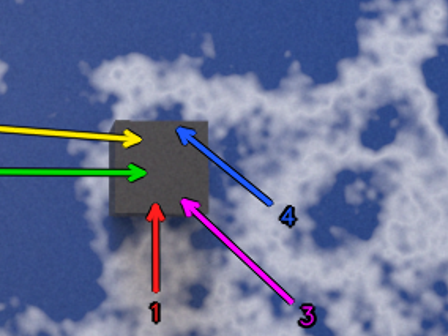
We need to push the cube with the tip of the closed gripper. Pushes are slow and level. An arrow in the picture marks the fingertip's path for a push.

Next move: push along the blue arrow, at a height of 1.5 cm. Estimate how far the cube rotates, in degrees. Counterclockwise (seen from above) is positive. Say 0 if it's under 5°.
40
